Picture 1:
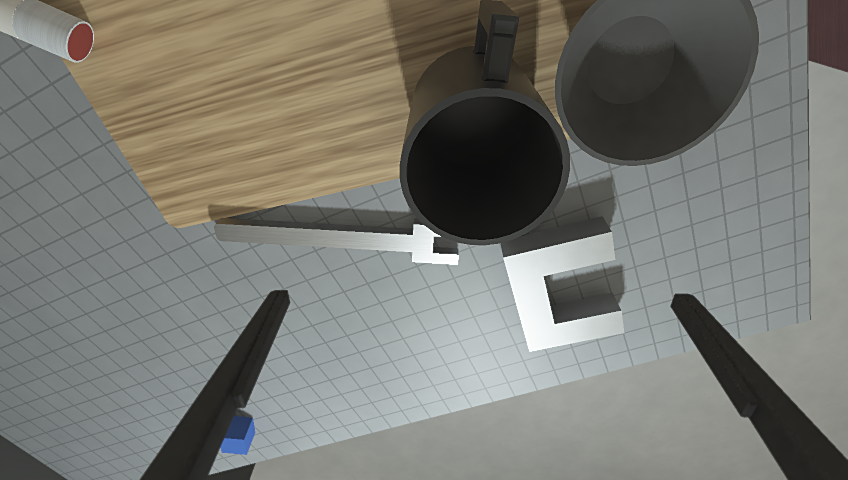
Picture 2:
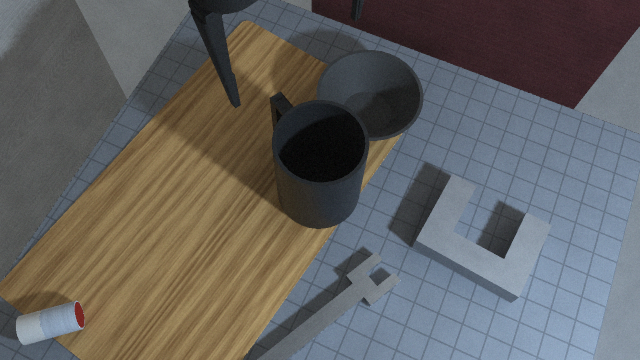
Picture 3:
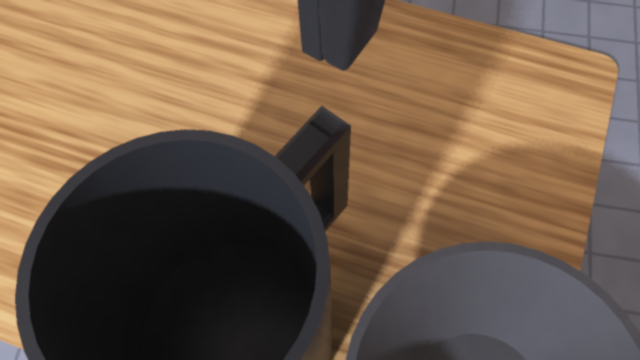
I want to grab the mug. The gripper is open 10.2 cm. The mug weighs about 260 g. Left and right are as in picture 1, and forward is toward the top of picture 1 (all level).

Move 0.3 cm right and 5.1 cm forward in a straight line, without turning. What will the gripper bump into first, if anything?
Nothing
